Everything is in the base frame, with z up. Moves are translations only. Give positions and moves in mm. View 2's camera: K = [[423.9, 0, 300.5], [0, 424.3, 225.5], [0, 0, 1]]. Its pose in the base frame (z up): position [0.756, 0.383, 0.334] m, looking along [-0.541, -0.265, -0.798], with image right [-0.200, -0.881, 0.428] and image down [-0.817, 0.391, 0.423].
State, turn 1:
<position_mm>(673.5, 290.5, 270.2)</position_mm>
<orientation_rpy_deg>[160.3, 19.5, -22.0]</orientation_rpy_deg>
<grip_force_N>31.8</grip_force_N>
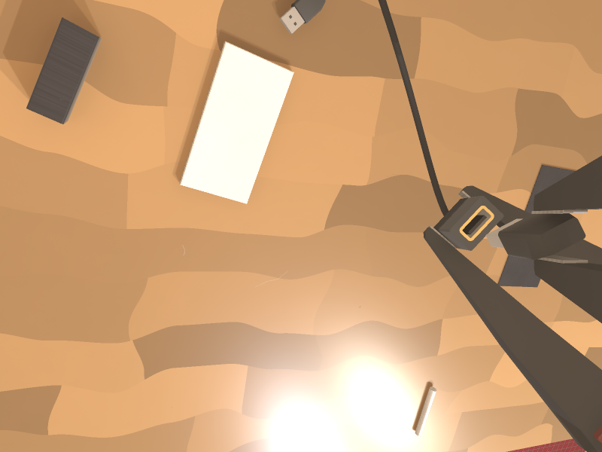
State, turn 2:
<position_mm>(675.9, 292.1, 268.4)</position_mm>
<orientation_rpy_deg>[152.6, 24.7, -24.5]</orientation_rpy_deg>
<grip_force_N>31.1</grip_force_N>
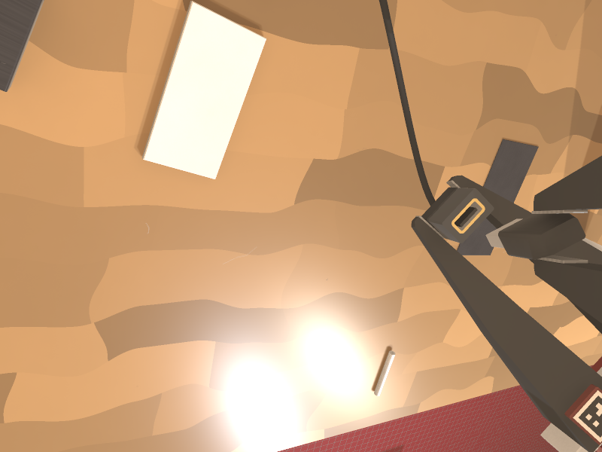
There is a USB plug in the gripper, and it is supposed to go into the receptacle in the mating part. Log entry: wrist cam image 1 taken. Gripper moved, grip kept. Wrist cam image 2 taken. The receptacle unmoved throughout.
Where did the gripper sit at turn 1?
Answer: (673.5, 290.5, 270.2)
